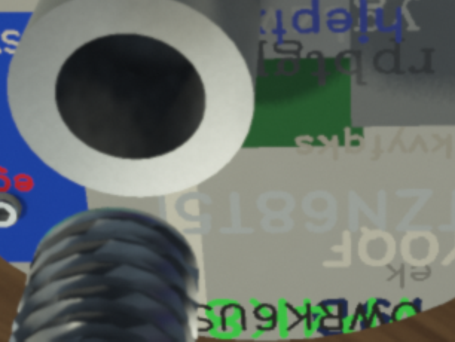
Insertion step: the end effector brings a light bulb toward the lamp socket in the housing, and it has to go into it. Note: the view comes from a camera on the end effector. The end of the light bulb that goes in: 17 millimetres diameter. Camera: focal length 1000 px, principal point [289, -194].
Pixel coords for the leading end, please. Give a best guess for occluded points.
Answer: [116, 268]

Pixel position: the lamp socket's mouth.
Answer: [130, 98]

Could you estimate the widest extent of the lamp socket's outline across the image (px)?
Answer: 152

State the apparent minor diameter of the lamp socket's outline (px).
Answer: 124

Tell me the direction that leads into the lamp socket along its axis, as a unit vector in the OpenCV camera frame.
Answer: [0.02, -0.35, 0.94]

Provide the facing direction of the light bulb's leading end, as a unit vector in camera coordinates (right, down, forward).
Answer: [-0.03, -0.36, 0.93]

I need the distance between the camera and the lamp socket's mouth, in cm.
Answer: 12.7 cm

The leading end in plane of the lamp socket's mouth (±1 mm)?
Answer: No

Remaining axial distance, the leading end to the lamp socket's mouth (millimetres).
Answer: 23.5 mm

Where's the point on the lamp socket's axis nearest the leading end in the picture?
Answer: [90, 247]

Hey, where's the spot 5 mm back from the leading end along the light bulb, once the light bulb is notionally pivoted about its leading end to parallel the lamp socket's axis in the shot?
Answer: [106, 310]

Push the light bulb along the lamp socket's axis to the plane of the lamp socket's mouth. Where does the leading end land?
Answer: [151, 116]

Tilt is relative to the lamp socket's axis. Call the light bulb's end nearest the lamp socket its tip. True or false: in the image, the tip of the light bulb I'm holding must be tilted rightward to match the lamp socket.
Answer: True

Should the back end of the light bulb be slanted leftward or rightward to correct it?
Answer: It should be slanted leftward.

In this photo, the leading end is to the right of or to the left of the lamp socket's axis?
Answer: Right

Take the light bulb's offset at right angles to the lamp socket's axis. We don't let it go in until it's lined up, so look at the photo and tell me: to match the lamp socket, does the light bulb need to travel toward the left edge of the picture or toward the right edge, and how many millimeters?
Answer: Toward the left edge, 3.0 mm
